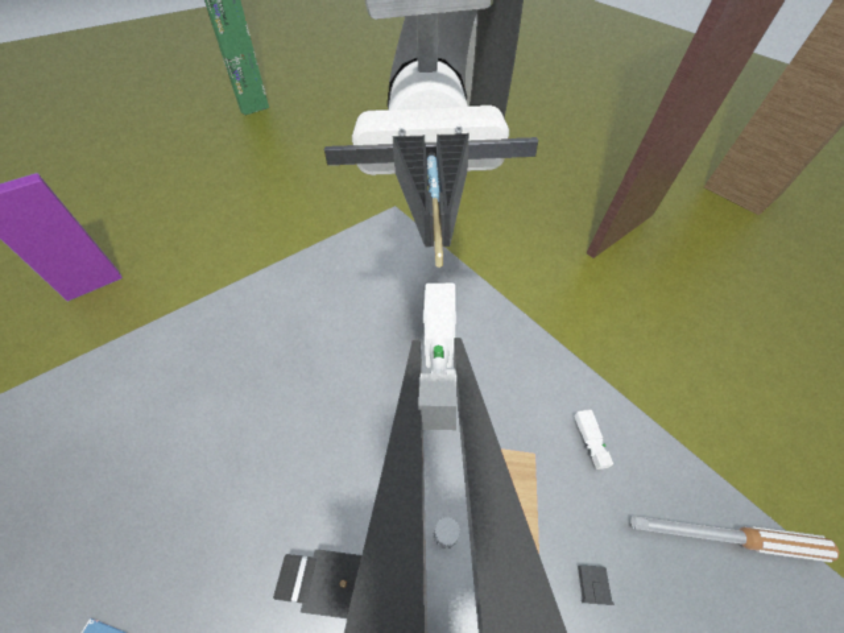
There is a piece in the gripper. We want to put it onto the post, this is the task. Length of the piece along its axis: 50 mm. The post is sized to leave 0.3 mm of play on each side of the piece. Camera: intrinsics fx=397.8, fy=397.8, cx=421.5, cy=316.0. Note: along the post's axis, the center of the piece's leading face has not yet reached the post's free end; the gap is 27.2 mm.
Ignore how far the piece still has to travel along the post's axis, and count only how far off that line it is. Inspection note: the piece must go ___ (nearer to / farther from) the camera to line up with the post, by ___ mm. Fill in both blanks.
Farther from, 3.7 mm
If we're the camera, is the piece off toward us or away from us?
toward us
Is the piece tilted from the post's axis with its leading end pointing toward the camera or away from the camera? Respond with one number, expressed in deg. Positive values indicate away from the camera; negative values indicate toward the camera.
1.8
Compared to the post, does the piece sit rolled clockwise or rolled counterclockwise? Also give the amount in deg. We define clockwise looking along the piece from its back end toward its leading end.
counterclockwise, 0.8°
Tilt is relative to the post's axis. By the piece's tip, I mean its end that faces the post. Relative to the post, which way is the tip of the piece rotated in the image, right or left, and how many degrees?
Right, 3.6 degrees
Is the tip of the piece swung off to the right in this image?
Yes.
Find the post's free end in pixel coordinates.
[439, 261]
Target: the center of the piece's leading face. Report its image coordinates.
[440, 298]
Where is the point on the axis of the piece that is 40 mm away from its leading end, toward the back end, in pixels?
[438, 388]
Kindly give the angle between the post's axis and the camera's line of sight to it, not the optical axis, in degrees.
36.4°
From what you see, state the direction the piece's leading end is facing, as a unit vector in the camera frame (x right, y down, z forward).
[0.05, -0.68, 0.73]
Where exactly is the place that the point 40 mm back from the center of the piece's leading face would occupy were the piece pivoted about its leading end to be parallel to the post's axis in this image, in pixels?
[447, 390]
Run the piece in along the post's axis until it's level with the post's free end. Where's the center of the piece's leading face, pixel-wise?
[437, 254]
